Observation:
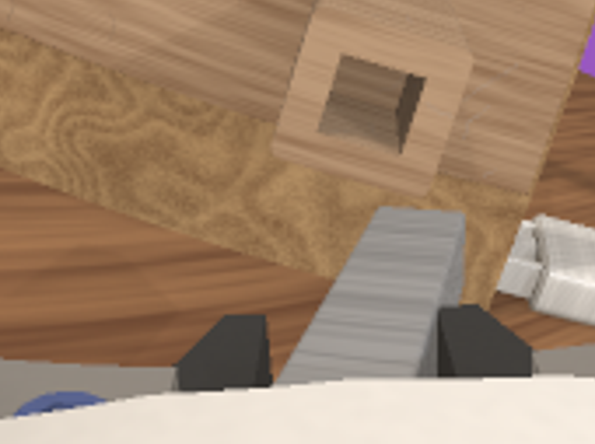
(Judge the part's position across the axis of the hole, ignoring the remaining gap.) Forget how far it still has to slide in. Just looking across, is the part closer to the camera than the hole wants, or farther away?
farther away
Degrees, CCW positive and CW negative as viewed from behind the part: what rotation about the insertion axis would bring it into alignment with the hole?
-16.5°
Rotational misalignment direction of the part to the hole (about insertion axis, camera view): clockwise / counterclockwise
counterclockwise
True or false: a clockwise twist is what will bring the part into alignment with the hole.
True
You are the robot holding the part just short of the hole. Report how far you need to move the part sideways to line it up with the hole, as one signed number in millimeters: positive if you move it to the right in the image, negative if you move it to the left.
-4.4 mm
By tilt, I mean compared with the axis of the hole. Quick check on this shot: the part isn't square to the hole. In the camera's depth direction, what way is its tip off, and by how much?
Away from the camera, 5.0°
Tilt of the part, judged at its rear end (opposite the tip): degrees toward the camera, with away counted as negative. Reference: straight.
5.0°
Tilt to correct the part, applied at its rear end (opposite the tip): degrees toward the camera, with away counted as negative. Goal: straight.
-5.0°
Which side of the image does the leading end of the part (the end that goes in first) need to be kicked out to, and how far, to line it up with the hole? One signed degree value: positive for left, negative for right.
10.7°
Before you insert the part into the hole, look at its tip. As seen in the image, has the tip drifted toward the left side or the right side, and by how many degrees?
The right side, 10.7 degrees
